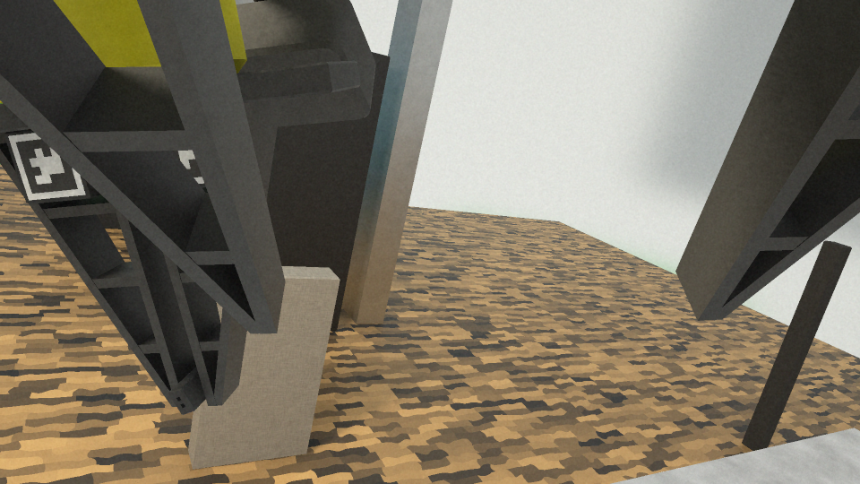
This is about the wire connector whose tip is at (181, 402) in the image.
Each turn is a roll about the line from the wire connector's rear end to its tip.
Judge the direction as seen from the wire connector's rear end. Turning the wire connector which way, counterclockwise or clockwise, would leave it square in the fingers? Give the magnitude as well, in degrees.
Counterclockwise, 18°
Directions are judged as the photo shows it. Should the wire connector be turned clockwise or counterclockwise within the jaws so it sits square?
Clockwise
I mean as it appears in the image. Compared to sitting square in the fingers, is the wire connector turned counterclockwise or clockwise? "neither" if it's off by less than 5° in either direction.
Counterclockwise
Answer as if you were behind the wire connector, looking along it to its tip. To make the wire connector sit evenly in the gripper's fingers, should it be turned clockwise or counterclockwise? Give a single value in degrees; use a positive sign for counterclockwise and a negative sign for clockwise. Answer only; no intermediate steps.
+18
